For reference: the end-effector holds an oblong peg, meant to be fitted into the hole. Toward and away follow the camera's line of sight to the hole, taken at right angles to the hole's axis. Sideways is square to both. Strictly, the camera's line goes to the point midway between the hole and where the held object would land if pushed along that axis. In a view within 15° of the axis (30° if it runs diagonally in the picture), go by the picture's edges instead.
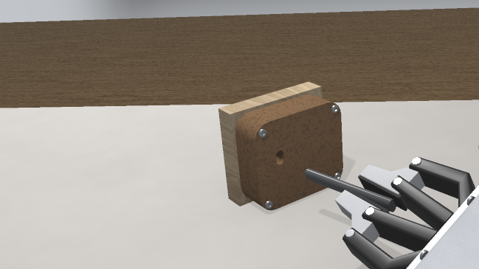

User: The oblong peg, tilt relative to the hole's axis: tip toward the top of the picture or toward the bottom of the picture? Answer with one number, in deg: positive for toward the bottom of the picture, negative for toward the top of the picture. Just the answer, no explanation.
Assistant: 6
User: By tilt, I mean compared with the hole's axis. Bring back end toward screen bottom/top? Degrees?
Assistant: Toward screen bottom, 6°
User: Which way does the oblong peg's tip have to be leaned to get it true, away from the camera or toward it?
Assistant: Away
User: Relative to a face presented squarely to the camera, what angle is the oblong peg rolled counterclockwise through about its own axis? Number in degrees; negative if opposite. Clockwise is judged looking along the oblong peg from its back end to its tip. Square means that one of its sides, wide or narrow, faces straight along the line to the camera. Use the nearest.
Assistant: -27
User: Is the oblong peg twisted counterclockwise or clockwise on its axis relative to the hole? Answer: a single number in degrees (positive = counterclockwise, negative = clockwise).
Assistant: 28
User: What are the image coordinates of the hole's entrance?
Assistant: (280, 157)
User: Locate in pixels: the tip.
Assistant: (308, 174)
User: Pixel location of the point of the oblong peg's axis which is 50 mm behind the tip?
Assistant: (379, 200)
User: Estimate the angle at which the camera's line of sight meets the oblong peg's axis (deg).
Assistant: 52°
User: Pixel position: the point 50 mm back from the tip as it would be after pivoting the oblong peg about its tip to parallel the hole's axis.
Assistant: (368, 206)
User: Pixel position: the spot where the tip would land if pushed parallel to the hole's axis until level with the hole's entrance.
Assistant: (279, 158)
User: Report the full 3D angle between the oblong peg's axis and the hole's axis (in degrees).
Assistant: 10°
